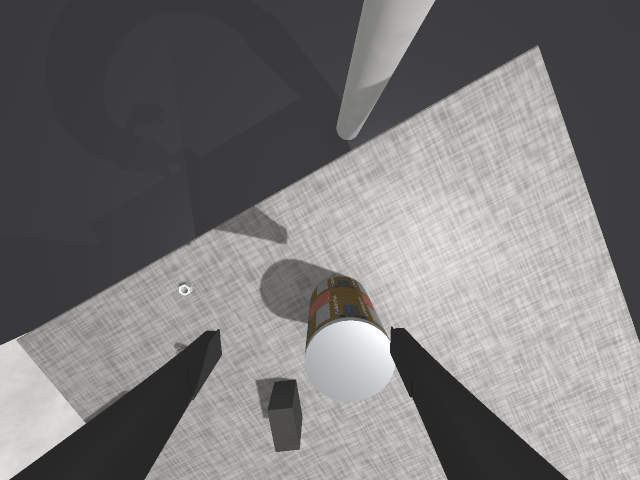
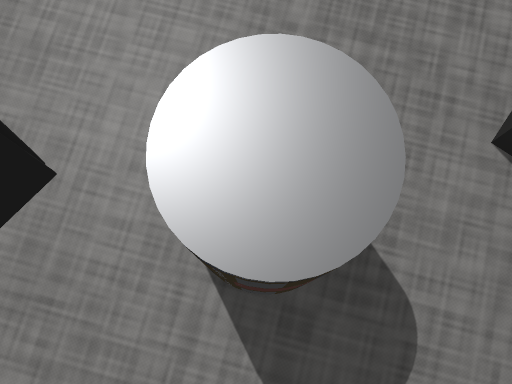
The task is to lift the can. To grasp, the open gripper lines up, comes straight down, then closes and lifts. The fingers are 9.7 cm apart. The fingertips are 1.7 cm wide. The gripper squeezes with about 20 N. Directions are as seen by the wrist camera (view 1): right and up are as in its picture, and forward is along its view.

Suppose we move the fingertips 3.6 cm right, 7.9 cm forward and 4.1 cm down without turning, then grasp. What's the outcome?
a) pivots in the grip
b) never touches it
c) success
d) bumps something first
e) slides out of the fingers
c

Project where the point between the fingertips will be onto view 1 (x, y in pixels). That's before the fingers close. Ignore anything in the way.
[350, 348]

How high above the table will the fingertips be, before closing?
8.8 cm

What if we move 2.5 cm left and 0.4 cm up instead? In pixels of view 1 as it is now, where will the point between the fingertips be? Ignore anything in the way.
[261, 333]
